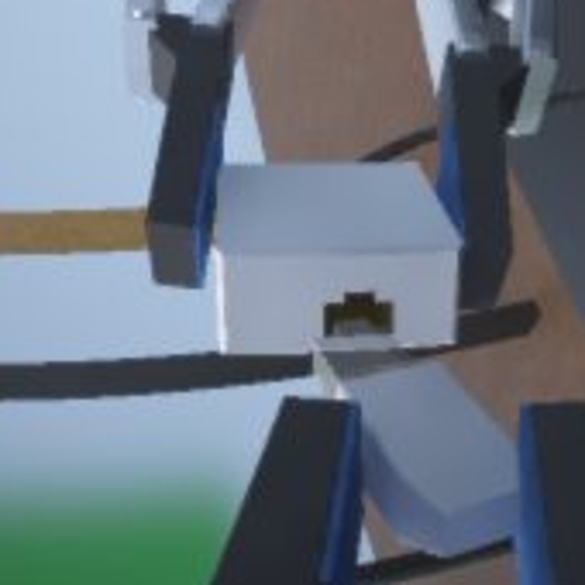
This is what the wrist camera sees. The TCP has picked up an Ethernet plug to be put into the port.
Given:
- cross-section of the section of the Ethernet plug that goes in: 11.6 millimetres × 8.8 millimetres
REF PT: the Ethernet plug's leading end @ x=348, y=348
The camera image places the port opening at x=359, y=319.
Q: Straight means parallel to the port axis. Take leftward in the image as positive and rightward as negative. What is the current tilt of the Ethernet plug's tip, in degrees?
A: 13°

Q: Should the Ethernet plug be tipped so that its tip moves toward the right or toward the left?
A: Its tip should move toward the right.

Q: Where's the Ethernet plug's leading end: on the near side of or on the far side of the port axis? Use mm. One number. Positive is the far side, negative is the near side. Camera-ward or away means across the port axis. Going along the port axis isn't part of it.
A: -7

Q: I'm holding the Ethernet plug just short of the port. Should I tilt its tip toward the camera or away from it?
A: Away from the camera.

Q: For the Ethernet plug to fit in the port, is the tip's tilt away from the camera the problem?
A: No

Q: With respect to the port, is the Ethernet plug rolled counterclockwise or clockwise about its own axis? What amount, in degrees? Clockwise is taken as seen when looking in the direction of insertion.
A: 0 deg
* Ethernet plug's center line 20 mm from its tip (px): x=404, y=425
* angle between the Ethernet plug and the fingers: 27 deg
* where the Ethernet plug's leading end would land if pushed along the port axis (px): x=333, y=290
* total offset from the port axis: 8 mm
